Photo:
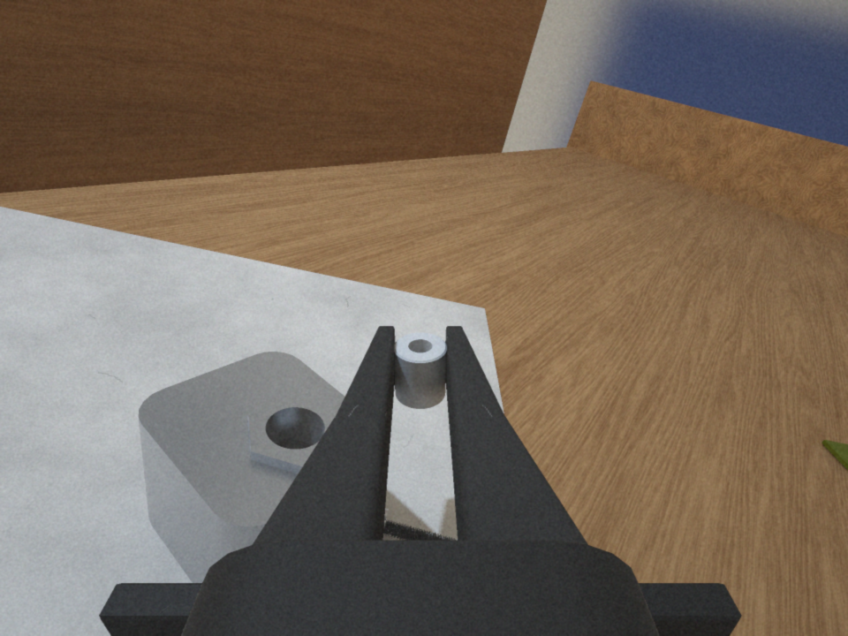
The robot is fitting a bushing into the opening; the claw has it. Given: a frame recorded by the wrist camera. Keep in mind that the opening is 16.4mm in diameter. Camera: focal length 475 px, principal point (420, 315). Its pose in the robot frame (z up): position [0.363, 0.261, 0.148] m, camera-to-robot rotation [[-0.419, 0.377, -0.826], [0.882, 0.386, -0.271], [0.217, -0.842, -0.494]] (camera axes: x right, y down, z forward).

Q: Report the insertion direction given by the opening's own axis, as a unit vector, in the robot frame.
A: [0.00, 0.00, -1.00]
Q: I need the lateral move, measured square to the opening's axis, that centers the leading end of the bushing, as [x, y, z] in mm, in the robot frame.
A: [31.6, -23.8, 0.0]
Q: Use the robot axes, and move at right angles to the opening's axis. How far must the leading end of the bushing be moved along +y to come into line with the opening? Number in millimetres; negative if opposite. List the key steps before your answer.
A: Move right ≈ -34.4 mm, along [-0.40, 0.92, 0.00]
Move farther from the camera ≈ -19.5 mm, along [-0.92, -0.40, 0.00]
y: -34.4 × 0.92 + -19.5 × -0.4 = -23.8 mm
=> -23.8
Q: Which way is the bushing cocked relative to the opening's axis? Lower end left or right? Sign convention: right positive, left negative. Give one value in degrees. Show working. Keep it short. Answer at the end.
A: Lower end at (420, 392)
10 mm back along its center line: (420, 366)
If it were straight, that would be at (427, 367)
The difference has a component of 7.0 px left
At about 3.21 px/mm, that's 7.0 / 3.21 = 2.2 mm
Its back end leans asin(2.2 / 10) = 13° that way, so its lower end points right
=> 13
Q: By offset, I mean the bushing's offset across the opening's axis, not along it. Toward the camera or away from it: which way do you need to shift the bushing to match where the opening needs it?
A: Toward
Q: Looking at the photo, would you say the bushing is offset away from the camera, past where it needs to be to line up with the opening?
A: Yes
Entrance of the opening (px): (295, 427)
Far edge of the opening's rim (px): (302, 408)
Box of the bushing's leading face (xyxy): [395, 376, 445, 409]
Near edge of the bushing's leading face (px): (419, 409)
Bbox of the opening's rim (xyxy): [265, 407, 324, 449]
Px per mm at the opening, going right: 3.6
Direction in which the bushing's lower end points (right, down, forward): [0.00, 0.86, 0.51]
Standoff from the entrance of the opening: 5.4 mm
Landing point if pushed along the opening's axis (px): (416, 404)
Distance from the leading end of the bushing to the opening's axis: 39.6 mm
